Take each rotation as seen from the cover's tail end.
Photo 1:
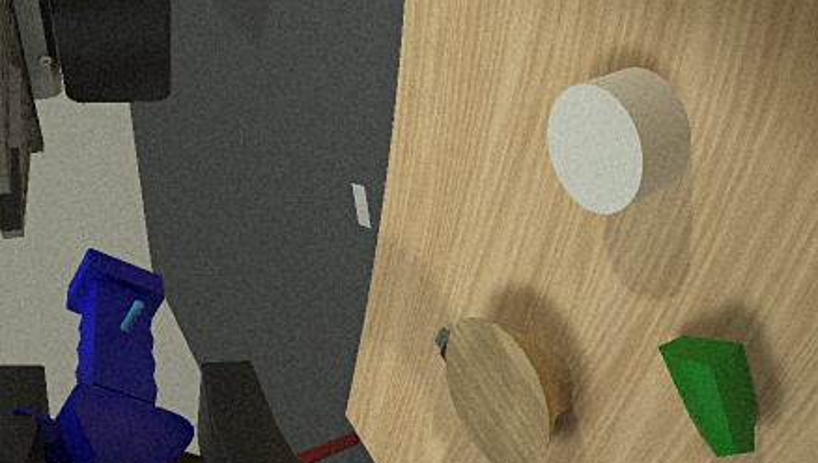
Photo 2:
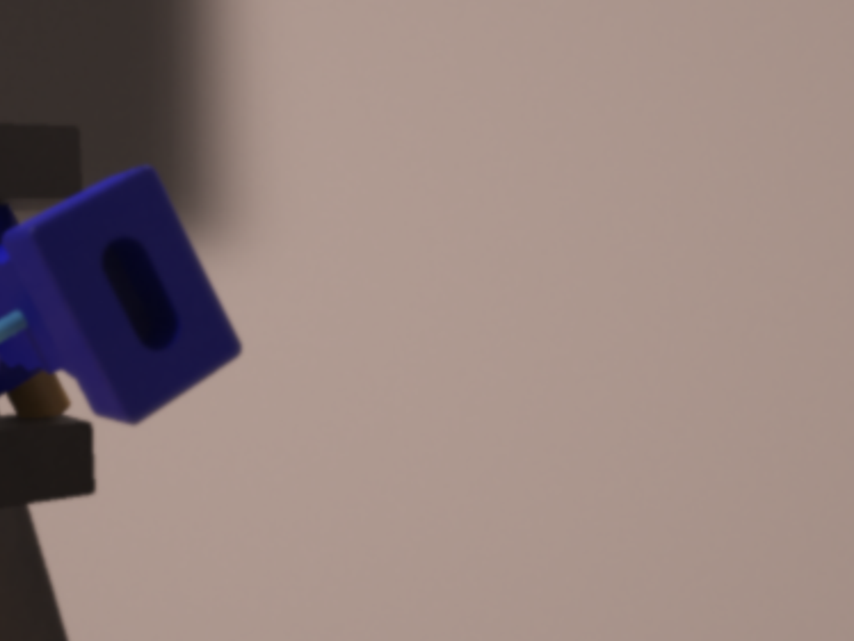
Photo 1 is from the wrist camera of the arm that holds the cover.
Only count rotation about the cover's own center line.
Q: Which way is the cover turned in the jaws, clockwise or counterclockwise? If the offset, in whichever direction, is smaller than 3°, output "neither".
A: Clockwise
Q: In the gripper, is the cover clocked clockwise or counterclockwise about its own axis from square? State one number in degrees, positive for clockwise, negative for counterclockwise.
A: 26
